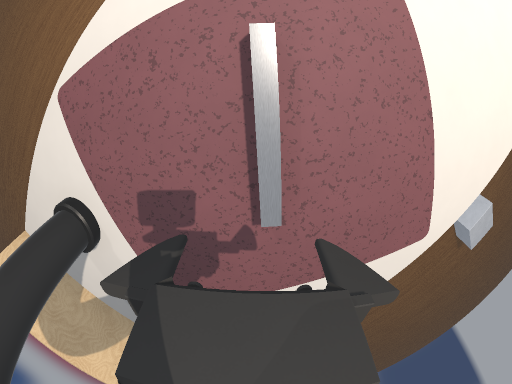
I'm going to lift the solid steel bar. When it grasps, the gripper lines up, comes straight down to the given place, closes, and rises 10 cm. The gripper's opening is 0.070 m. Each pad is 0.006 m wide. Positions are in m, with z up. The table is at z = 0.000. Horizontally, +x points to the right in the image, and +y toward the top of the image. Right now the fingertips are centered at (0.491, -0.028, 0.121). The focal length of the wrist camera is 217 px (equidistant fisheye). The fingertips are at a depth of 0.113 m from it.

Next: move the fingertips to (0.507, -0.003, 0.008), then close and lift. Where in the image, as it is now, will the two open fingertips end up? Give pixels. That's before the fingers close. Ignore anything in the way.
(233, 144) and (306, 147)

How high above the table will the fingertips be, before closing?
0.008 m

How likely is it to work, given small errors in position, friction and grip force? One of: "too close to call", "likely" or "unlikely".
likely
